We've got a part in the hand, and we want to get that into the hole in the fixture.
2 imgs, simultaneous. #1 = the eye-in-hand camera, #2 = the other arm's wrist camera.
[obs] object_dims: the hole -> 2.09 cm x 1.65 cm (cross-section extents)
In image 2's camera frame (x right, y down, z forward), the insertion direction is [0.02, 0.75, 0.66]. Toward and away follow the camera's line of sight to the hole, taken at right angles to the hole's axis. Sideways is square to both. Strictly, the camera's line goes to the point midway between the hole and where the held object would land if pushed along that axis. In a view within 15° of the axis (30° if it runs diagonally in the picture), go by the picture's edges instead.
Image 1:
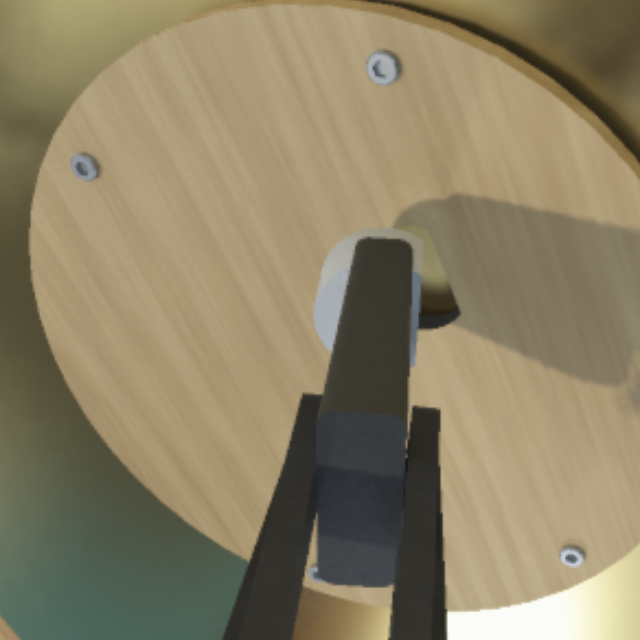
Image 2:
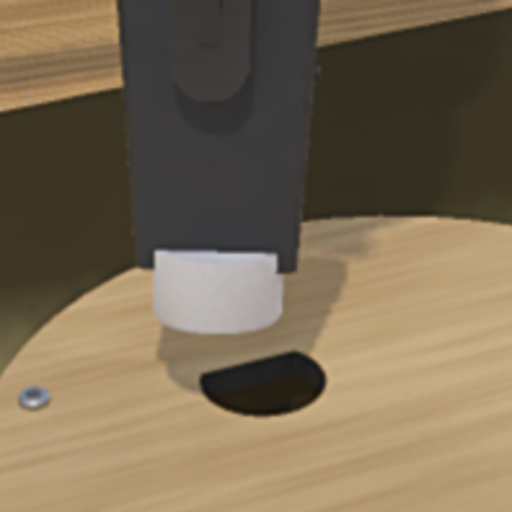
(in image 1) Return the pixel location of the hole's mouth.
(414, 279)

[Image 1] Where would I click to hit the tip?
(384, 280)

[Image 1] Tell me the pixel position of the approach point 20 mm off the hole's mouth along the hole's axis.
(379, 340)

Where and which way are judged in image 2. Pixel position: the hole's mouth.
(263, 380)

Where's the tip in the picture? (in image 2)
(217, 314)

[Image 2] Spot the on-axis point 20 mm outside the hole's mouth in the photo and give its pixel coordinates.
(261, 272)

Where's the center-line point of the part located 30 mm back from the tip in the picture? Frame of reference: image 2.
(218, 119)

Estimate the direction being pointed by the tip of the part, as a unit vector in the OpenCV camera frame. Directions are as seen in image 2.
[-0.01, 0.89, 0.45]

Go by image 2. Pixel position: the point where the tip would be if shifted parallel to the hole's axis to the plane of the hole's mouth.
(219, 384)

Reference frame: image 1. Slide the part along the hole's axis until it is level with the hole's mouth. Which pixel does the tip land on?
(408, 242)

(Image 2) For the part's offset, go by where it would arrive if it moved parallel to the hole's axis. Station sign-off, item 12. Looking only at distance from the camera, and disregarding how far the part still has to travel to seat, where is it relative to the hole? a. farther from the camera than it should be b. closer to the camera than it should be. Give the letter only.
b

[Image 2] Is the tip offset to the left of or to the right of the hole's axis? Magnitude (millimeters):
Left, 7.1 mm

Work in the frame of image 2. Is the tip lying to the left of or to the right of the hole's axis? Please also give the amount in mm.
Left, 7.1 mm

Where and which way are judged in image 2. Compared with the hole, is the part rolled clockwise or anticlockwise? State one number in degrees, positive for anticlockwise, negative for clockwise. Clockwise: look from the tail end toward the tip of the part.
-26

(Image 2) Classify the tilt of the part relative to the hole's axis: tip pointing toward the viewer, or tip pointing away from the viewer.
Toward

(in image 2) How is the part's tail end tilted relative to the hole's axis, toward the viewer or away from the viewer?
Away

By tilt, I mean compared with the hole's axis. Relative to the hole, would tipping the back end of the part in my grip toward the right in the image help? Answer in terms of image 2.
No

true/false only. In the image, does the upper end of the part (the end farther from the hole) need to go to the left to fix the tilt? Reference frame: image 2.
true
